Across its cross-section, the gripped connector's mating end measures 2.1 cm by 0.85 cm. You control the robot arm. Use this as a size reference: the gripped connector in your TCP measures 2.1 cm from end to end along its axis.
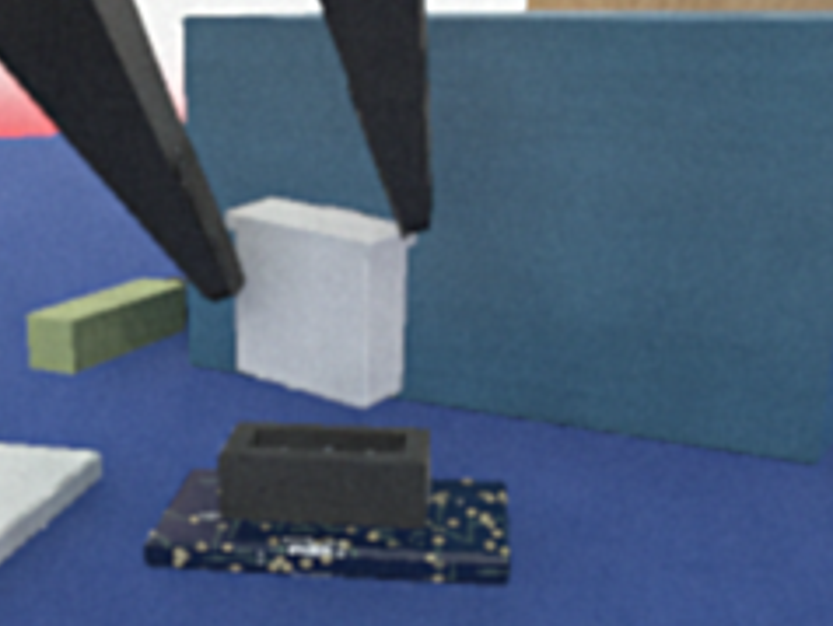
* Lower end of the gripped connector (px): (317, 380)
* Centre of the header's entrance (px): (327, 440)
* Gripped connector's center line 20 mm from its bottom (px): (319, 228)
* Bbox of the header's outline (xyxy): [245, 427, 407, 453]
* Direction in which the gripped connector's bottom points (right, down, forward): [0.01, 0.90, 0.43]
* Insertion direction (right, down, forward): [0.01, 0.94, 0.33]
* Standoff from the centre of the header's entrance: 11.7 mm
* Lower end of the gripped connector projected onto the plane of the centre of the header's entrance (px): (317, 465)
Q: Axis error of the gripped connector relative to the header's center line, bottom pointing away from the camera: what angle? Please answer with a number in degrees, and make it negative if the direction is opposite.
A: 6
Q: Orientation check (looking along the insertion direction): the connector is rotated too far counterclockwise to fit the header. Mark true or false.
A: False
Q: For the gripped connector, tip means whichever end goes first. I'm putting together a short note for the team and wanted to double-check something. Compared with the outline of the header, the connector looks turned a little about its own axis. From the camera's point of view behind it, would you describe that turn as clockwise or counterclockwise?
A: Clockwise
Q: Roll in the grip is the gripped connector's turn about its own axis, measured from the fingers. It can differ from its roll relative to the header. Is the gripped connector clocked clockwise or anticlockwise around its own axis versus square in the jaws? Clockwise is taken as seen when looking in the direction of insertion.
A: Clockwise
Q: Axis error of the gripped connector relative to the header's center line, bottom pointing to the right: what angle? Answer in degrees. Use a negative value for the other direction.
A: 0
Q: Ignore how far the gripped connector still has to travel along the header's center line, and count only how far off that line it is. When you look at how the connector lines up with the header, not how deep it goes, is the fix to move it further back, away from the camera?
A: Yes
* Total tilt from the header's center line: 6 degrees
